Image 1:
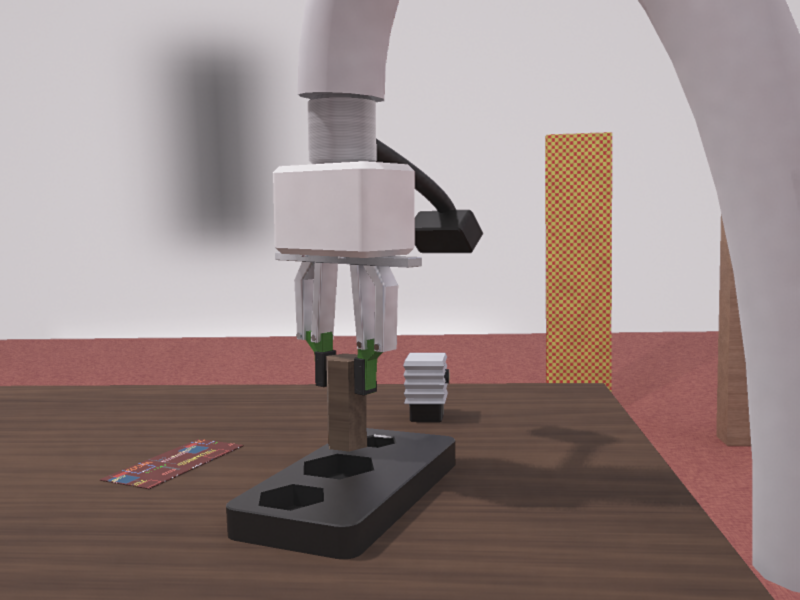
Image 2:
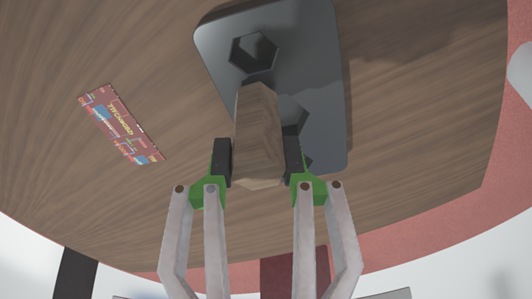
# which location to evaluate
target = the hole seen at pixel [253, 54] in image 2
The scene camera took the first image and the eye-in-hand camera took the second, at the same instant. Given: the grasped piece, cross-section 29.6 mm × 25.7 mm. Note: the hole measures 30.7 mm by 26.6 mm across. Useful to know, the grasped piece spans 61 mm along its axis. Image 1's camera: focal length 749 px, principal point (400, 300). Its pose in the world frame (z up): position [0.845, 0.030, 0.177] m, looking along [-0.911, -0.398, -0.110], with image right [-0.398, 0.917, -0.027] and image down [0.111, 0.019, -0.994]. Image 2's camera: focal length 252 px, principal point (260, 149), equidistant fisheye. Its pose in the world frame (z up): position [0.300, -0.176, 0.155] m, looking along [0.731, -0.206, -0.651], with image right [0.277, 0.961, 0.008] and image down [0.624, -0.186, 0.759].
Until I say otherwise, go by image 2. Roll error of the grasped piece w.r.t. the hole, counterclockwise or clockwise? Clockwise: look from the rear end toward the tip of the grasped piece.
Counterclockwise
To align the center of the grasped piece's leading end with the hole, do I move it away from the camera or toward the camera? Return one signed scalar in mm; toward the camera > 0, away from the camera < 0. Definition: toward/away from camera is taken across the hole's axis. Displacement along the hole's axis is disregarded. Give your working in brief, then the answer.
Image 2: tip at (255, 99), hole at (253, 54)
Image 1: tip at (347, 444), hole at (375, 441)
Let g be the gap along the axis, d the offset away from image 2's camera, and s the offset to the right in image 2
s ≈ 2.2 mm
In image 2 it looks 29.8 mm out along the axis: 0.47 g + 0.88 d - 0.01 s = 29.8
In image 1 it looks -1.8 mm out along the axis: 0.96 g - 0.21 d - 0.2 s = -1.8
Solving: g = 5.4 mm, d = 31.0 mm
Final answer: 31.0
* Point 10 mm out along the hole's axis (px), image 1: (375, 427)
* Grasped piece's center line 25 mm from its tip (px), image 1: (346, 409)
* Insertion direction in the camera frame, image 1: [0.03, 0.99, 0.11]
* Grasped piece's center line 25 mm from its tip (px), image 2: (256, 125)
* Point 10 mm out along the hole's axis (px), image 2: (252, 62)
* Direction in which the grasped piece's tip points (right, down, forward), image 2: [-0.03, -0.75, 0.66]
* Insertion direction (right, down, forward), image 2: [-0.01, -0.76, 0.65]
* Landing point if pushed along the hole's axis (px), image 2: (255, 94)
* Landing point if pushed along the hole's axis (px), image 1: (347, 452)
